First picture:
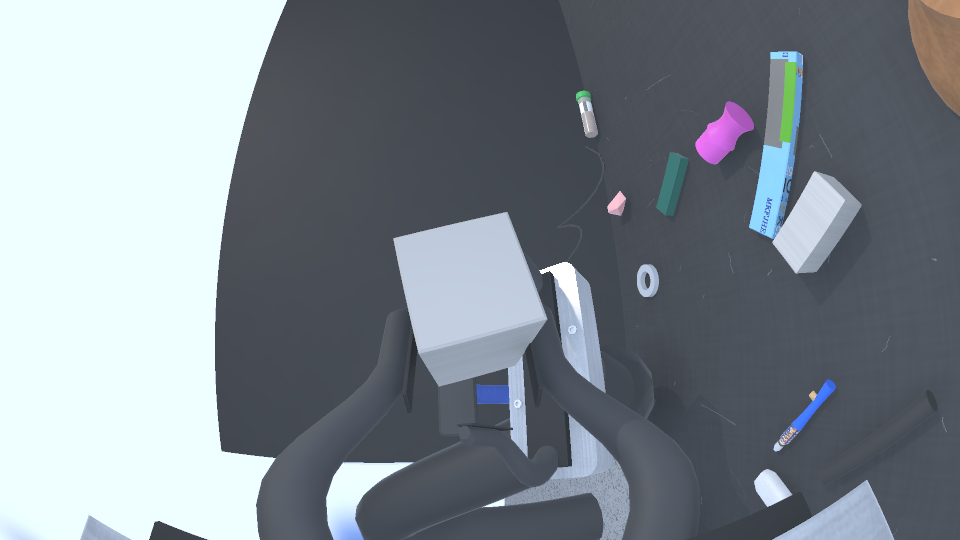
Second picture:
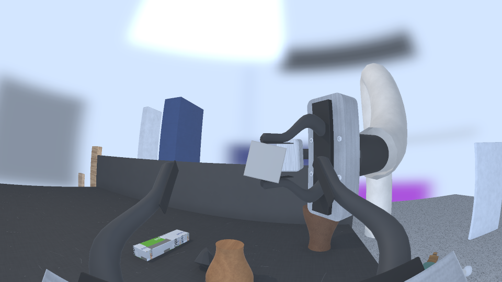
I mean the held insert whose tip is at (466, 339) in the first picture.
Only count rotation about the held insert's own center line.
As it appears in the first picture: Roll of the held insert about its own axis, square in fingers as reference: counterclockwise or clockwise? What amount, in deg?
counterclockwise, 13 degrees

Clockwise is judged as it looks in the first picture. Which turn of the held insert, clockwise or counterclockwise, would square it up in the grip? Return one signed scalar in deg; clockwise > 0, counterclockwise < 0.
13
